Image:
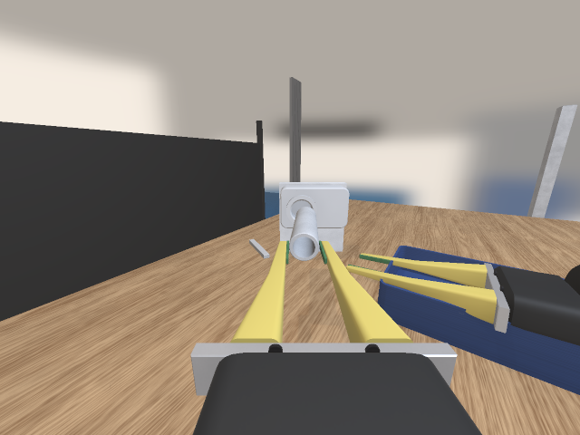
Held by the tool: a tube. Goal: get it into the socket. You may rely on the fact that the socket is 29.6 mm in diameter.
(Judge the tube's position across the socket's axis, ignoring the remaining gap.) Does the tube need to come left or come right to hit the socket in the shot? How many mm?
Left, 5 mm
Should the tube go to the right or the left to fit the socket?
It should go to the left.
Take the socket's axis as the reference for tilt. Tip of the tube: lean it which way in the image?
Left
